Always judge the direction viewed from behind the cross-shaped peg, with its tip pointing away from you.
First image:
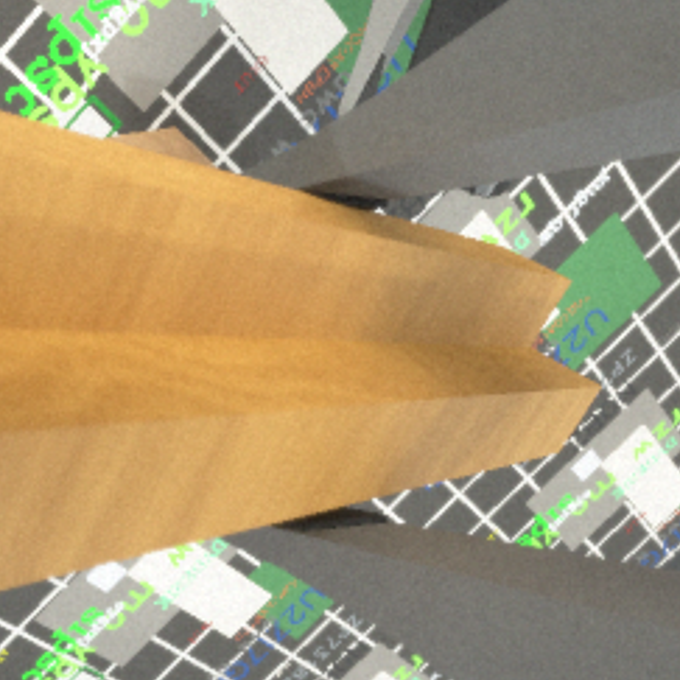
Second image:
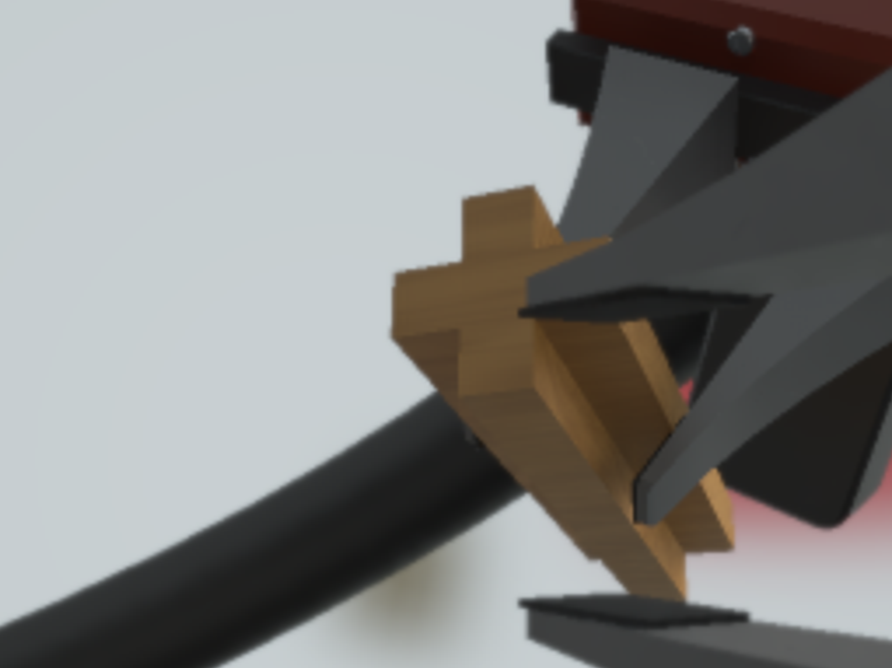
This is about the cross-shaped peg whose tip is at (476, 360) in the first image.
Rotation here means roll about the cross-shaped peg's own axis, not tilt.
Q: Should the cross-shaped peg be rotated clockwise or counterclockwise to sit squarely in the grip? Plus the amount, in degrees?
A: 31° counterclockwise
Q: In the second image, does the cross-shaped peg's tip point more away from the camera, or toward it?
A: toward
